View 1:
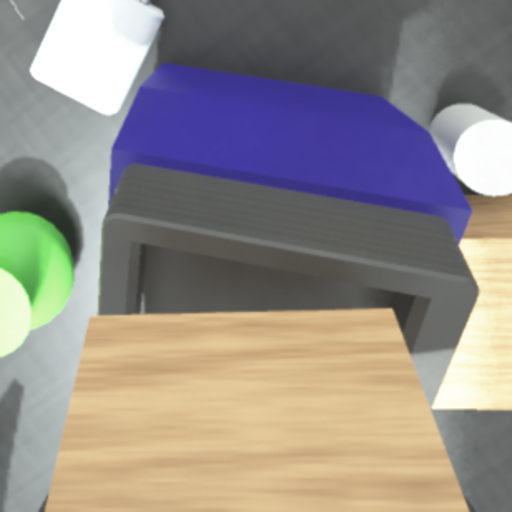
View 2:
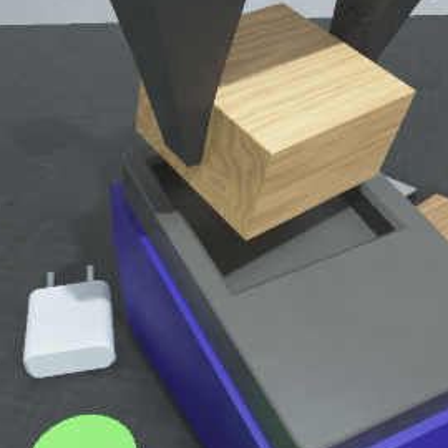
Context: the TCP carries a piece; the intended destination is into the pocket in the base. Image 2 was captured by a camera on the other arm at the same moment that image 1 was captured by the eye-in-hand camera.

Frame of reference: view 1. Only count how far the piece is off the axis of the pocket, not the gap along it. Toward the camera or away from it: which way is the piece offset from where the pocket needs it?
Toward
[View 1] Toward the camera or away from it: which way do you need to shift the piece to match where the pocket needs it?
Away
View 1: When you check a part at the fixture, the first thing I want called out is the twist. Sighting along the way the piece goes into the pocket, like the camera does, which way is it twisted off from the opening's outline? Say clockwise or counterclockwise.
counterclockwise
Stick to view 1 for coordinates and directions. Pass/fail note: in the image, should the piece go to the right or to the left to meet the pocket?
To the right
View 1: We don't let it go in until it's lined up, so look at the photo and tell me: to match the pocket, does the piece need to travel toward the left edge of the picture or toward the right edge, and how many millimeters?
Toward the right edge, 2 mm
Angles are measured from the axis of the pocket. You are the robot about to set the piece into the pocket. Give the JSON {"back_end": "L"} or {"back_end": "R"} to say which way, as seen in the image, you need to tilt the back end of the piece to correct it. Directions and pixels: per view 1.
{"back_end": "L"}
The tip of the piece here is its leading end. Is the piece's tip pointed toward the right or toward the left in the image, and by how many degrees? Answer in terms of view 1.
Toward the left, 6°
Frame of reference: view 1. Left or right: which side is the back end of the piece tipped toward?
Right
